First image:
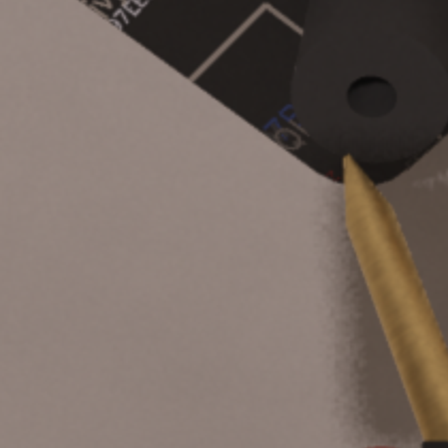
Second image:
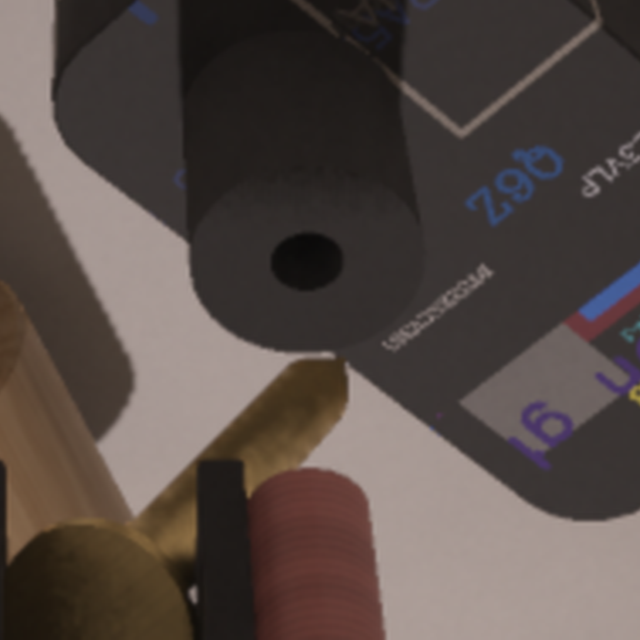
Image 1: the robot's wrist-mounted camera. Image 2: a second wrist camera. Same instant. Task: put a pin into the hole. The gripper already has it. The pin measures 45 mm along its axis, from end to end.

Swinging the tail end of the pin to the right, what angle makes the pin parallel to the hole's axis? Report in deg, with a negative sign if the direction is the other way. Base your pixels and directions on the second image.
18
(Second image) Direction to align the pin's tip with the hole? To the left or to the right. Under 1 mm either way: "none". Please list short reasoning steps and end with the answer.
Leading end at (342, 361), hole at (307, 261)
Gap along the axis ≈ 10.3 mm
Pushed straight in, it lands at (329, 260)
Its miss has a component of 22.7 px to the right
Scale that way ≈ 14.57 px/mm
Offset = 22.7 / 14.57 = 1.6 mm
Answer: left
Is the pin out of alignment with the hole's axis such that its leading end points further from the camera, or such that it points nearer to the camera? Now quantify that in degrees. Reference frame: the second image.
further, 26°
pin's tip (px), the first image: (347, 157)
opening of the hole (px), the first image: (371, 96)
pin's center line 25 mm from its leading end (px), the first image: (434, 390)
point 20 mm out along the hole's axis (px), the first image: (354, 220)
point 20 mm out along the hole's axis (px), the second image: (330, 469)
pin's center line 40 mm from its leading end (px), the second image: (127, 591)
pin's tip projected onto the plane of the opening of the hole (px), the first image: (356, 97)
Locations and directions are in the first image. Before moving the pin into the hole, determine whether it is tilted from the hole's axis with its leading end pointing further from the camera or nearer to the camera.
nearer
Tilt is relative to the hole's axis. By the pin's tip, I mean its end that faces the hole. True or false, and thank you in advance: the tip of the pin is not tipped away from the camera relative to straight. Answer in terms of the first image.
True
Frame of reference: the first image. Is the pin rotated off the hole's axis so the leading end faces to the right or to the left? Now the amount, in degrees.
left, 25°
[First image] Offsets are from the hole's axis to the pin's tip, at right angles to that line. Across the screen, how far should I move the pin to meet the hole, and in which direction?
1.5 mm to the right
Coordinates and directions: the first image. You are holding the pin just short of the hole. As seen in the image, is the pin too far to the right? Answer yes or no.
No
